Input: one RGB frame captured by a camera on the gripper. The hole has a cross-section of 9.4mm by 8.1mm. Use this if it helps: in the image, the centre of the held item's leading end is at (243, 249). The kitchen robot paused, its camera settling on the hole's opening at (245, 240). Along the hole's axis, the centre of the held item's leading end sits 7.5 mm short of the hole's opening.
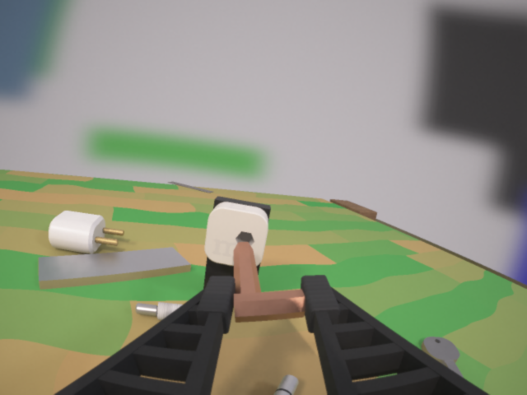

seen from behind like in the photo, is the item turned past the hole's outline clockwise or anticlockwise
anticlockwise

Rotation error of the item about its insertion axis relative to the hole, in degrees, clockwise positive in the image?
-11

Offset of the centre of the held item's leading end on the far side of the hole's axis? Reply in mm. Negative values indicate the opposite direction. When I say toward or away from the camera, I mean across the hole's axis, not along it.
1.9

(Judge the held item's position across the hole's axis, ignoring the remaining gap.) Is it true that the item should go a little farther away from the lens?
No

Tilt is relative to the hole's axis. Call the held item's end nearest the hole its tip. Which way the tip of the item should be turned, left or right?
It should be turned to the right.
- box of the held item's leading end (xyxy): [235, 242, 251, 256]
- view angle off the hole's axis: 20°
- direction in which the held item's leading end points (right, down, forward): [-0.10, -0.20, 0.97]
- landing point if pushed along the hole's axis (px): (244, 243)
